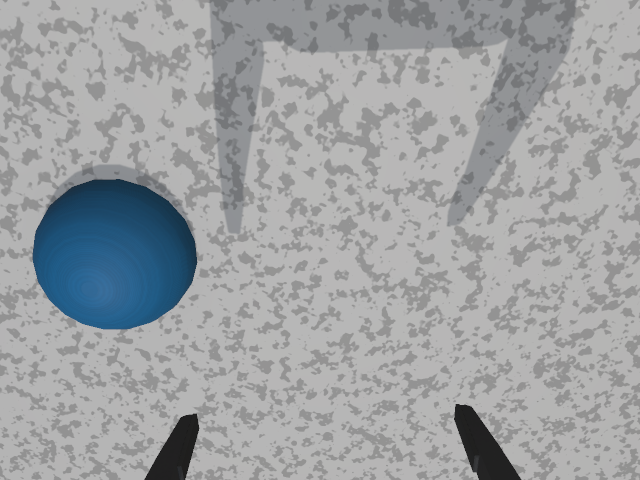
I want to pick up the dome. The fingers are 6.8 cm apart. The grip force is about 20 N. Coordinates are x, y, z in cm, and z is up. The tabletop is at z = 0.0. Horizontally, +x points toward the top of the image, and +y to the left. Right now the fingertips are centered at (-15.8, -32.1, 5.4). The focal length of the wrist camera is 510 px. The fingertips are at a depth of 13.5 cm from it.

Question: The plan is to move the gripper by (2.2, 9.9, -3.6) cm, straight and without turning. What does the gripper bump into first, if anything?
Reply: The dome
